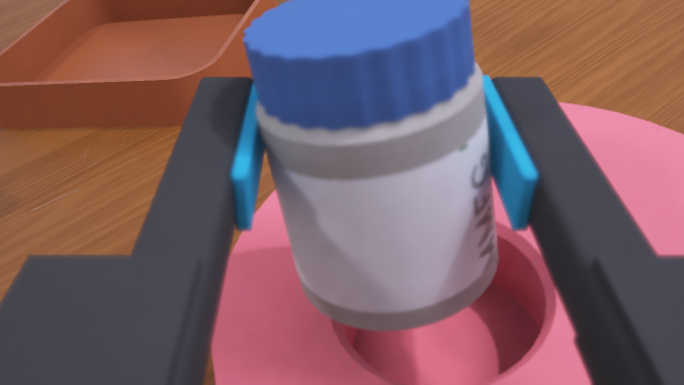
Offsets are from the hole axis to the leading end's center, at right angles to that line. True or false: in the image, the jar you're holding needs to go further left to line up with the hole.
False
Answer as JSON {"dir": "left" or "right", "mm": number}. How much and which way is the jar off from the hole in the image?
{"dir": "left", "mm": 7.6}
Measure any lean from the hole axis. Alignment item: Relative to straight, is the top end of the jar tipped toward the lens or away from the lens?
The top end is tipped 7.7° away from the lens.
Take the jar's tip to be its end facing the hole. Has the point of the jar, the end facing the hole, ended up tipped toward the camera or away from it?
Toward the camera
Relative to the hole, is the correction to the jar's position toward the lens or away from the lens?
Away from the lens
